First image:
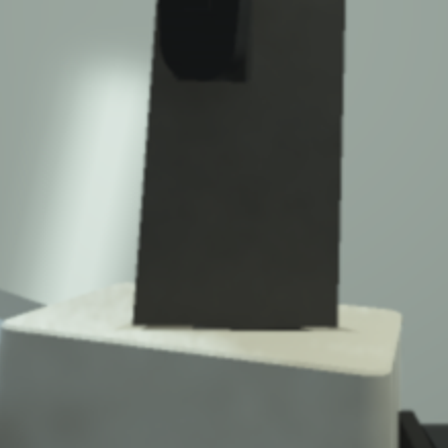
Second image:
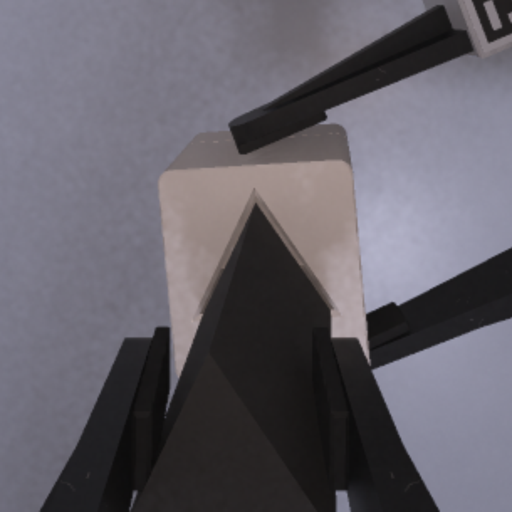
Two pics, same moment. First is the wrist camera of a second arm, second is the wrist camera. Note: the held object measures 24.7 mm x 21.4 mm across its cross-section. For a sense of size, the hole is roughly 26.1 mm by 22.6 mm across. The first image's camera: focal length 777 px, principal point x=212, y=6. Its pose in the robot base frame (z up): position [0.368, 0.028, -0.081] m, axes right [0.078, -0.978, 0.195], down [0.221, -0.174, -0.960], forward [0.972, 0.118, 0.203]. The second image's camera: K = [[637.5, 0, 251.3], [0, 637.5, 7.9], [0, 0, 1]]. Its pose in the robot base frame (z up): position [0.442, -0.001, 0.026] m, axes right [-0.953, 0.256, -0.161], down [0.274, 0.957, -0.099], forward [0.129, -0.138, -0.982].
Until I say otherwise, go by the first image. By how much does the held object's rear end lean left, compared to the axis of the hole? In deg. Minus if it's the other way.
0

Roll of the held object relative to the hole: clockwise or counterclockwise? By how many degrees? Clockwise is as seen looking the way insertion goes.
0°

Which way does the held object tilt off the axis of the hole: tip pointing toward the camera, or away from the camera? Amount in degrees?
0°
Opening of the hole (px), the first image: x=222, y=316
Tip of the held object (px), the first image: x=222, y=314
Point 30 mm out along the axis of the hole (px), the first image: x=235, y=75
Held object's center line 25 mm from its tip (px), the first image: x=232, y=111
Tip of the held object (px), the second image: x=262, y=276
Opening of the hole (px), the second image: x=262, y=275
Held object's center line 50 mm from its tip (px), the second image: x=221, y=474
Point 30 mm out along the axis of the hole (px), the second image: x=242, y=368
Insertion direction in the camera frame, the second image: [0.11, -0.03, 0.99]
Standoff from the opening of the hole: 0.2 mm
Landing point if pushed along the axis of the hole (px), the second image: x=262, y=275
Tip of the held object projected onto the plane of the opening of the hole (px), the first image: x=221, y=316
